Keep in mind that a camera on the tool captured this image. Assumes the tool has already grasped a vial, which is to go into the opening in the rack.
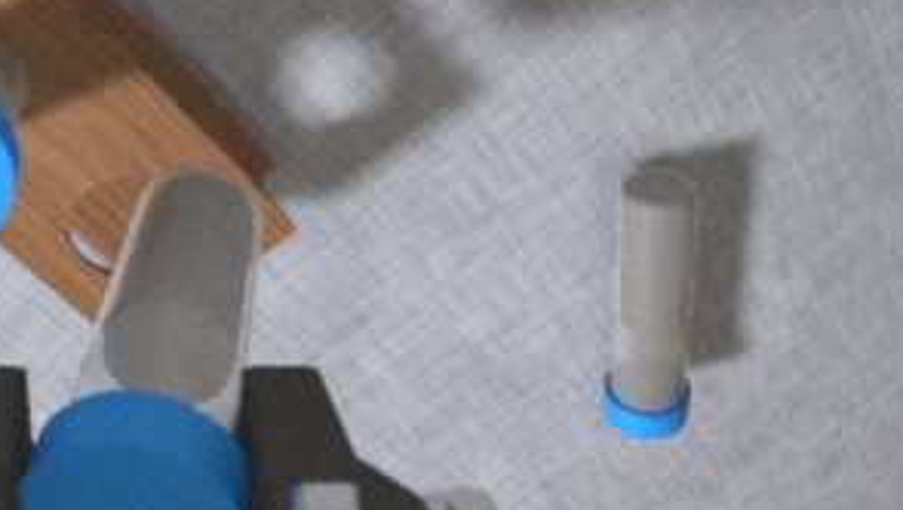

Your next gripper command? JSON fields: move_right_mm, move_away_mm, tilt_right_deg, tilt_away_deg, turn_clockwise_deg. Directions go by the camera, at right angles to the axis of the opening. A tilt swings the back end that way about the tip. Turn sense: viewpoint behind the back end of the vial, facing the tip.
{"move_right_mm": -14.4, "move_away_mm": 12.6, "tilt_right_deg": 10, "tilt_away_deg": -1, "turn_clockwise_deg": 0}
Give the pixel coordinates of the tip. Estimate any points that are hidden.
(200, 217)
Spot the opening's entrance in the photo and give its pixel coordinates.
(125, 228)
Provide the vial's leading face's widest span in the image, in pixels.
114
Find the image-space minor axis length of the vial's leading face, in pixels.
98
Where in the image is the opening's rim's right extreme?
(182, 226)
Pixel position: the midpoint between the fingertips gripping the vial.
(134, 422)
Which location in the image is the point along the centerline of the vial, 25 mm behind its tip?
(183, 292)
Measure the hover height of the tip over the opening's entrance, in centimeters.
2.1
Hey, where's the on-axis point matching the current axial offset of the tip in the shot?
(124, 281)
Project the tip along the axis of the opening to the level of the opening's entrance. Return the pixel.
(194, 169)
